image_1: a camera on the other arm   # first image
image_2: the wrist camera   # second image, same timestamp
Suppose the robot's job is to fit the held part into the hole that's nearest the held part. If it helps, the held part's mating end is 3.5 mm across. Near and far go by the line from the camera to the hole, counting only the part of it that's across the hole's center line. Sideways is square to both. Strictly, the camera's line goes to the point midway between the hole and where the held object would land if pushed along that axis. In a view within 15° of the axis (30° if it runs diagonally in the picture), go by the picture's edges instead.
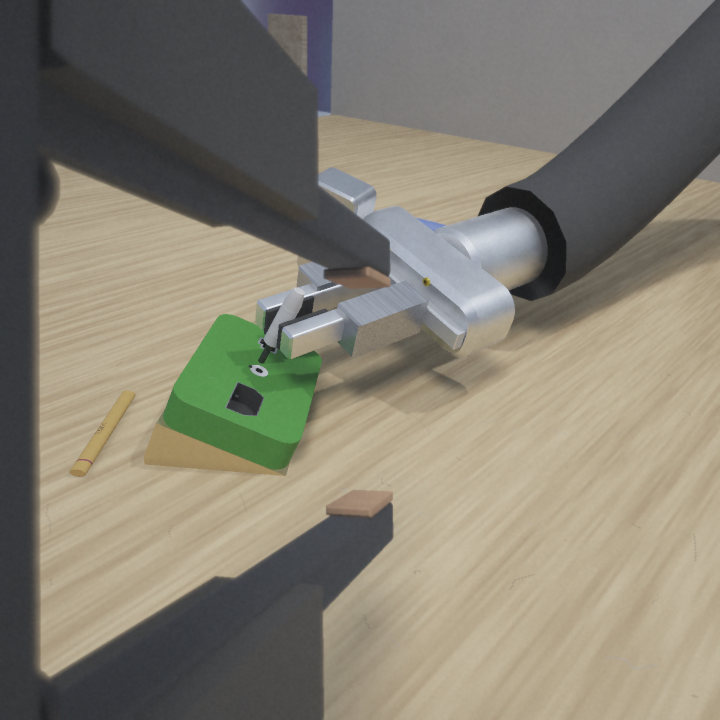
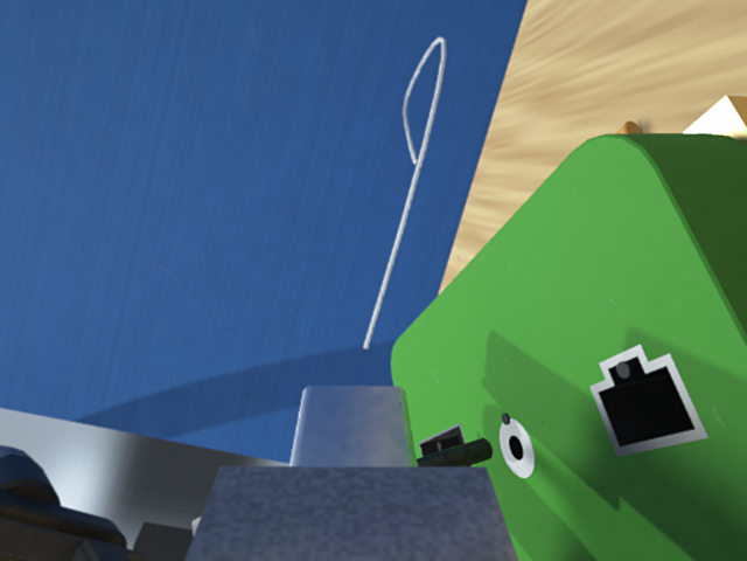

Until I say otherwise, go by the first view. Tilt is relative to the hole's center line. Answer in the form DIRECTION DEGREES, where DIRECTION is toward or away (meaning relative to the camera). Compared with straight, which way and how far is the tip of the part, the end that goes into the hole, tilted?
away 4

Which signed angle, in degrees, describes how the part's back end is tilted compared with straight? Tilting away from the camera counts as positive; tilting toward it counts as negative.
-4°

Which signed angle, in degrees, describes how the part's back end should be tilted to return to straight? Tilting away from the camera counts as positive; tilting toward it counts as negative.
+4°

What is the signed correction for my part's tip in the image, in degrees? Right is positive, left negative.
4°

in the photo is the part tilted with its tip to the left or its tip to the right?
left

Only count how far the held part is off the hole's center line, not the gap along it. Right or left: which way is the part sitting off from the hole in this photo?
left

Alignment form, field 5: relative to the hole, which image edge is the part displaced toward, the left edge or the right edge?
Left edge

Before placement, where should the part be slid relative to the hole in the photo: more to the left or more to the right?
It should be slid more to the right.
